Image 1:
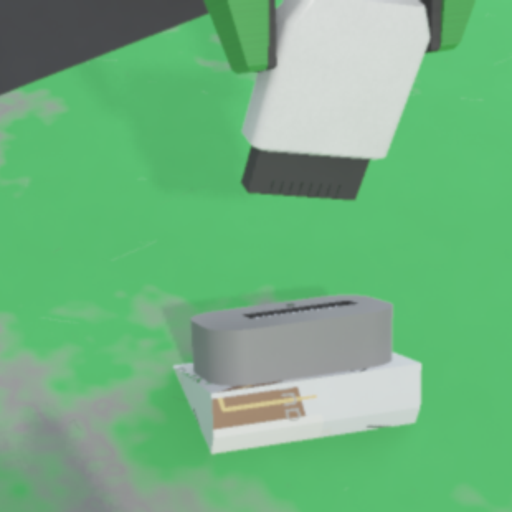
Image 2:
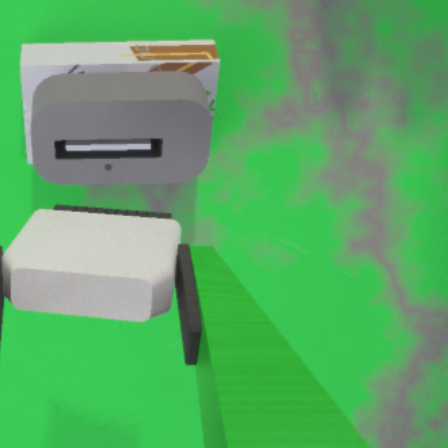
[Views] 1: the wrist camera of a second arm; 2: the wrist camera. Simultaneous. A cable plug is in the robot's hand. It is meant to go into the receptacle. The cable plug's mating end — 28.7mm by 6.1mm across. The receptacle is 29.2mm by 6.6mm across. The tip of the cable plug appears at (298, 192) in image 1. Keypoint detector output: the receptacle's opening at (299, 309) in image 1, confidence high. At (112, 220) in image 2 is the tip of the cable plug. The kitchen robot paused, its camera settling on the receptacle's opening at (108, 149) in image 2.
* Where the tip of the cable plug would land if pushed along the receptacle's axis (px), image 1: (300, 309)

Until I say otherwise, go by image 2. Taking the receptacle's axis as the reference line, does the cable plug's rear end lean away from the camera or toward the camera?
Toward

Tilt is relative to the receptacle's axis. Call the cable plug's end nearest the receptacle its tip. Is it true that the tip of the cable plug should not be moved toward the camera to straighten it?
No
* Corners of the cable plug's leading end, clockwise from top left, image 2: (54, 203), (172, 213), (170, 236), (54, 227)
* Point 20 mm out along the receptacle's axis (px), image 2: (111, 196)

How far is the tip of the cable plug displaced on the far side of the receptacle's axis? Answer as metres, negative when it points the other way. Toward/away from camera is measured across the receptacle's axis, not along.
0.000
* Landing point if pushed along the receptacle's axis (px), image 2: (108, 149)

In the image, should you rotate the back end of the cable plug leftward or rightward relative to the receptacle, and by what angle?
Rightward, 8.7°

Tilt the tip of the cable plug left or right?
Left
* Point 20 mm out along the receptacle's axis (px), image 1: (298, 229)
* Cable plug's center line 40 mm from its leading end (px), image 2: (85, 283)
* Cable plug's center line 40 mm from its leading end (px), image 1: (353, 21)
